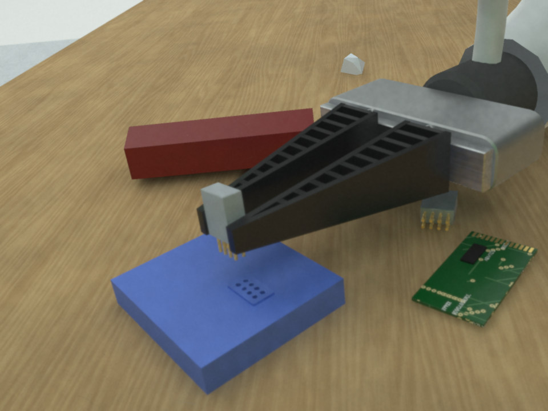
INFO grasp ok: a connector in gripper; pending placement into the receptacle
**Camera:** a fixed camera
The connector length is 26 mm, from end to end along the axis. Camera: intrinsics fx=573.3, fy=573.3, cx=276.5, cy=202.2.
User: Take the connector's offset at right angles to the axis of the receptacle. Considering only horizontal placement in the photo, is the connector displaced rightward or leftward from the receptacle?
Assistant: It's displaced leftward.
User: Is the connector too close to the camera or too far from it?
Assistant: Too far
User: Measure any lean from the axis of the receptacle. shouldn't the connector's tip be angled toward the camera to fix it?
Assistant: no
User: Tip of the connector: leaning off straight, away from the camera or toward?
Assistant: Toward
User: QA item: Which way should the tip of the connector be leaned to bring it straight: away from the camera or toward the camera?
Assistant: The tip should be leaned 7° away from the camera.
